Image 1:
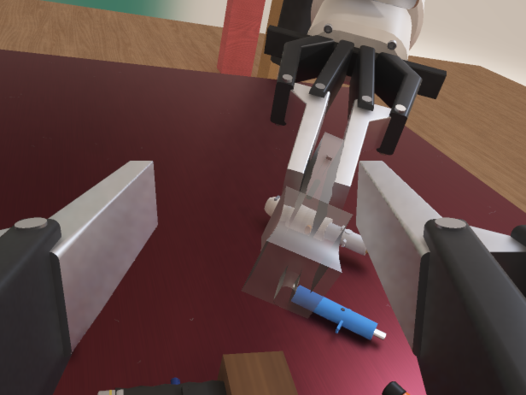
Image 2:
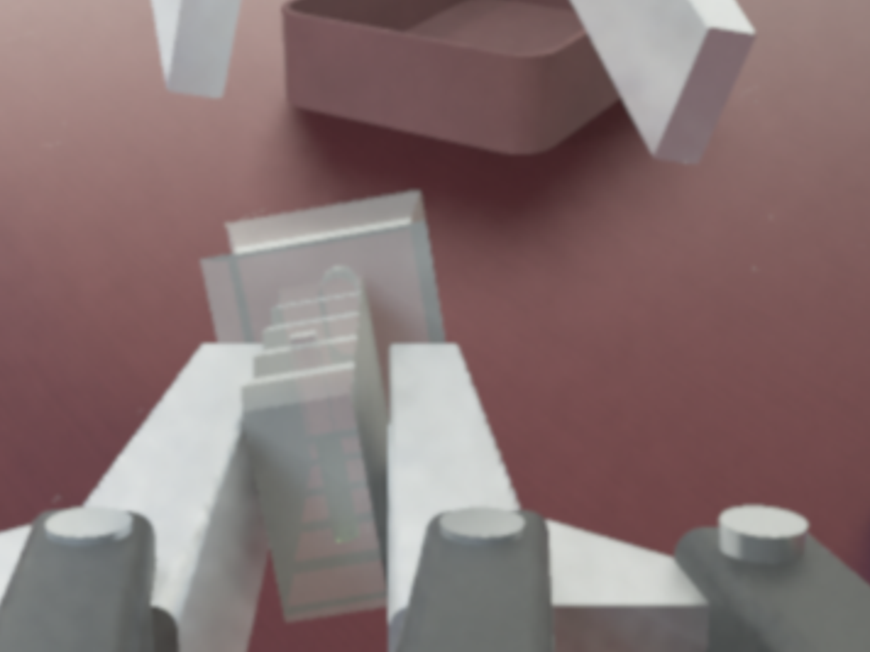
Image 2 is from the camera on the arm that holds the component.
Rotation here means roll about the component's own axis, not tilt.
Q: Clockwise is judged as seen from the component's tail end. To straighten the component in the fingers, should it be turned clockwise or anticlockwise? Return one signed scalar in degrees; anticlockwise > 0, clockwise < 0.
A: -10

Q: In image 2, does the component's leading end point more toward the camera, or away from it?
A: away
